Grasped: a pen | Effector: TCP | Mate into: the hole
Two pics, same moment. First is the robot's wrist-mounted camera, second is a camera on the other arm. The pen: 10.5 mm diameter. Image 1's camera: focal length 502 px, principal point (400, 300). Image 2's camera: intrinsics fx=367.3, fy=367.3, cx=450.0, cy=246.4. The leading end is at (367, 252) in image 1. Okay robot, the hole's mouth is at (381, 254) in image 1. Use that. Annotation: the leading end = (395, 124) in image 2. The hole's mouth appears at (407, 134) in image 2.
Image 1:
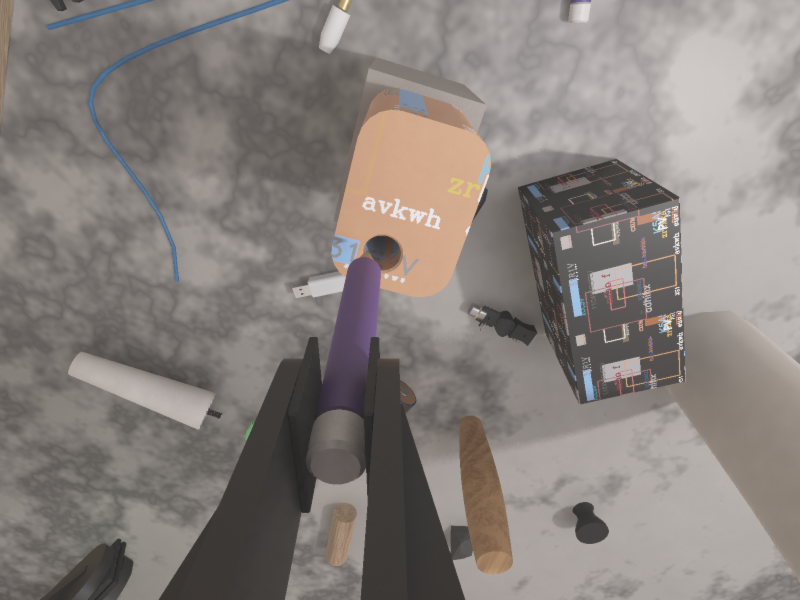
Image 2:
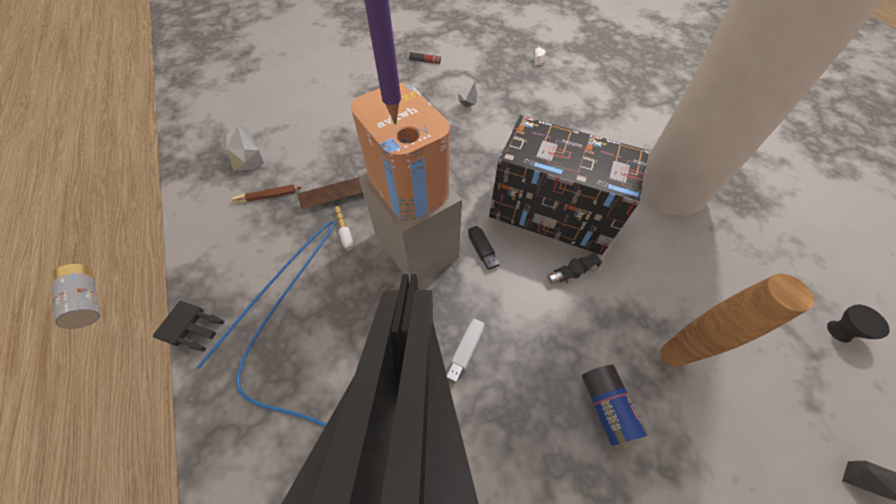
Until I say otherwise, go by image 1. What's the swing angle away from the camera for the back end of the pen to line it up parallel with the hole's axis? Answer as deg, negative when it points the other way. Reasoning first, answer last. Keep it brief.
If it were straight, the pen would be seen about 23° from end-on
It's seen about 23° from end-on
Its back end leans 23 - 23 = 0°
=> 0

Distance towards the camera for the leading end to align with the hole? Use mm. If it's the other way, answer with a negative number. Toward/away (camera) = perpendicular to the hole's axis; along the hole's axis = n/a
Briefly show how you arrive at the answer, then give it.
Image 1: leading end at (367, 252), hole at (381, 254)
Image 2: leading end at (395, 124), hole at (407, 134)
Let g be the gap along the axis, d the offset away from image 1's camera, and s the offset to the right in image 1
s ≈ -5.1 mm
In image 1 it looks -0.2 mm out along the axis: 0.4 g + 0.92 d + 0.03 s = -0.2
In image 2 it looks 6.2 mm out along the axis: 0.76 g - 0.53 d + 0.38 s = 6.2
Solving: g = 8.2 mm, d = -3.6 mm
=> -3.6
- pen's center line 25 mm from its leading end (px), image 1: (362, 284)
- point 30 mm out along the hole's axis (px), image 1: (378, 293)
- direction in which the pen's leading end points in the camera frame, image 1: [0.00, -0.47, 0.88]
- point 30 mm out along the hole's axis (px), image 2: (402, 89)
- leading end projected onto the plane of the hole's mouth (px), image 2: (397, 135)
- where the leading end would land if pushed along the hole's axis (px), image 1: (368, 242)

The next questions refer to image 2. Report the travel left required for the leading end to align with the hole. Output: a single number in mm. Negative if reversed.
-6.3
